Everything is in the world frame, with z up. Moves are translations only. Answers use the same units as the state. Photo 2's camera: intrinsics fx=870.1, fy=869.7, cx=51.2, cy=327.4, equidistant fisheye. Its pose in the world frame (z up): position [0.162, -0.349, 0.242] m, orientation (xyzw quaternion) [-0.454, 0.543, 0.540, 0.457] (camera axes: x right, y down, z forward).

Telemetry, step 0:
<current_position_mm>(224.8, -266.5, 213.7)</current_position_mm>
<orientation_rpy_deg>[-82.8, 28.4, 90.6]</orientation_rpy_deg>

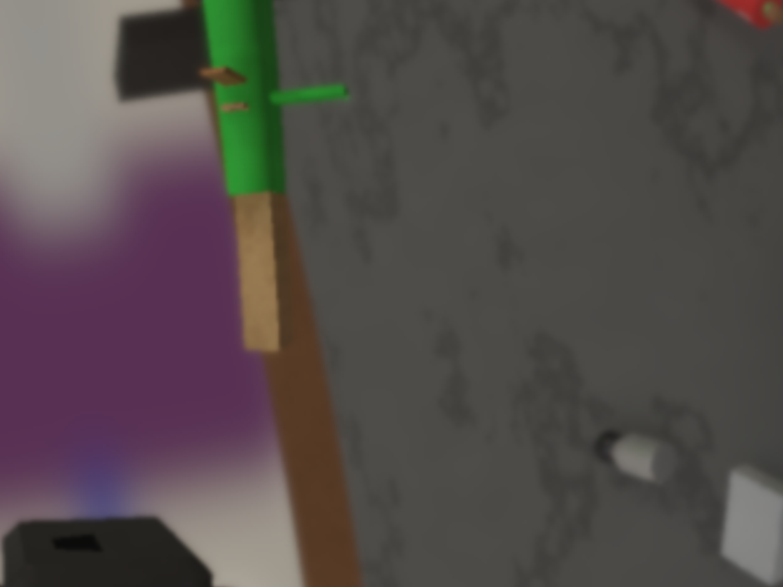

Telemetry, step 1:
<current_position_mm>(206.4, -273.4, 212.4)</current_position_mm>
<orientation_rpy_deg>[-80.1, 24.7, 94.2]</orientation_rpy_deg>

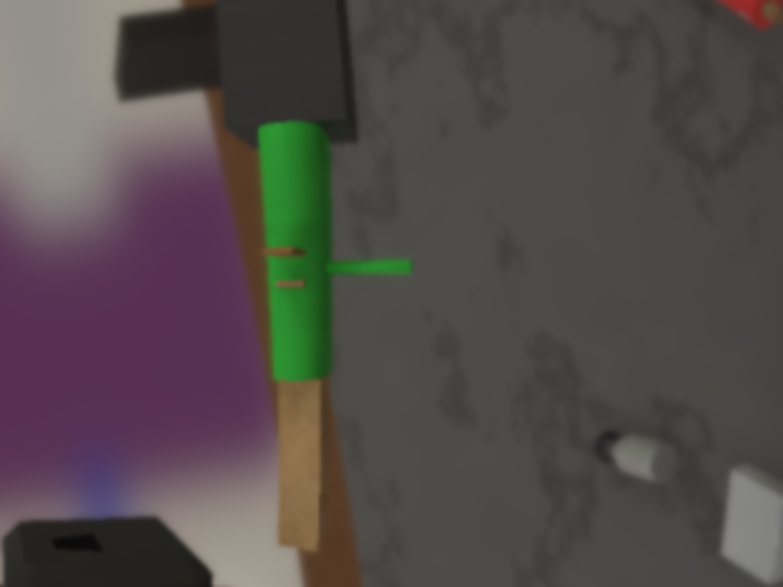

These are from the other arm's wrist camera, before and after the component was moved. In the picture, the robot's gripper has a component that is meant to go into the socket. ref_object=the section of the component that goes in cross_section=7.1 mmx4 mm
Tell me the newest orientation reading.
[-80.1, 24.7, 94.2]
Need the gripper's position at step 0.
(224.8, -266.5, 213.7)
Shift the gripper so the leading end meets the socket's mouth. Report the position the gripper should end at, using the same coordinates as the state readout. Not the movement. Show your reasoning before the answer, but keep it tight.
Now at (206.4, -273.4, 212.4)
Move by (3.0, 4.1, 21.2)
x: 206.4 + 3.0 = 209.4
y: -273.4 + 4.1 = -269.3
z: 212.4 + 21.2 = 233.6
Answer: (209.4, -269.3, 233.6)
